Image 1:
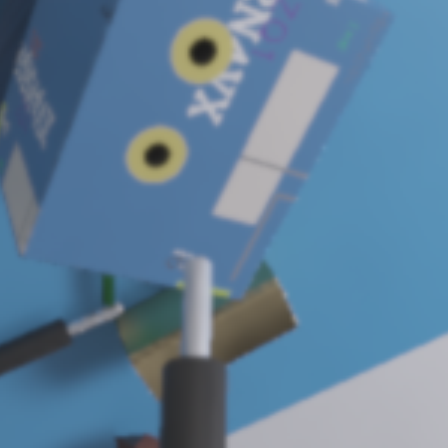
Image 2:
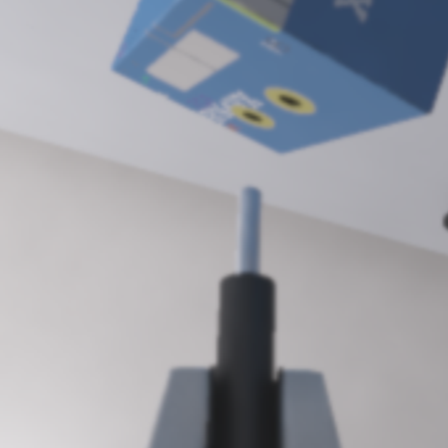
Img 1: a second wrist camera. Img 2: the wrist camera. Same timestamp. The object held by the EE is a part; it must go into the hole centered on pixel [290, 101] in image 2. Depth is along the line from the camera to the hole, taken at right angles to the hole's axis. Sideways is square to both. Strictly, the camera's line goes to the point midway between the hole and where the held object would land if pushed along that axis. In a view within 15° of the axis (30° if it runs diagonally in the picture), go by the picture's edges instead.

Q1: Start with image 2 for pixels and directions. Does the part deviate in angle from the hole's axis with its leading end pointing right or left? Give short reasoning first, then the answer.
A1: Leading end at x=250, y=190
30 mm back along its center line: x=245, y=356
If it were straight, that would be at x=188, y=356
The difference has a component of 51.8 px right
At about 6.31 px/mm, that's 51.8 / 6.31 = 8.2 mm
Its tail end leans asin(8.2 / 30) = 16° that way, so its leading end points left
Answer: left

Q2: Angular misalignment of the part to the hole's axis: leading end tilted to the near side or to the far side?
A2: far side

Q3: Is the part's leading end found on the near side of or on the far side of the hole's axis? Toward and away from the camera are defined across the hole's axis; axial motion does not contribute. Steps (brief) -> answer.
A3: Image 2: leading end at x=250, y=190, hole at x=290, y=101
Image 1: leading end at x=197, y=261, hole at x=156, y=155
Let g be the gap along the axis, d the offset away from image 2's camera, and s the offset to the right in image 2
s ≈ -1.1 mm
In image 2 it looks 16.6 mm out along the axis: 0.94 g + 0.34 d = 16.6
In image 1 it looks 16.4 mm out along the axis: 0.53 g - 0.74 d - 0.42 s = 16.4
Solving: g = 20.2 mm, d = -7.1 mm
Answer: near side
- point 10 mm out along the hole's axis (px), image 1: x=174, y=186
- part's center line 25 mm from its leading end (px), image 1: x=193, y=417
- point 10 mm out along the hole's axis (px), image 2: x=272, y=149
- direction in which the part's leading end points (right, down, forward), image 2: [0.01, -0.86, 0.50]
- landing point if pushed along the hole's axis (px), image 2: x=289, y=85
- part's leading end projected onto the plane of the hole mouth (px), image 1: x=160, y=193

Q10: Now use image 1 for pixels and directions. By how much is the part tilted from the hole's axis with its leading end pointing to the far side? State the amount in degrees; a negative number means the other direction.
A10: -12

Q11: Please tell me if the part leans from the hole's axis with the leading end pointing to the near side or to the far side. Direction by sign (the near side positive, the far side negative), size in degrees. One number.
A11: 12
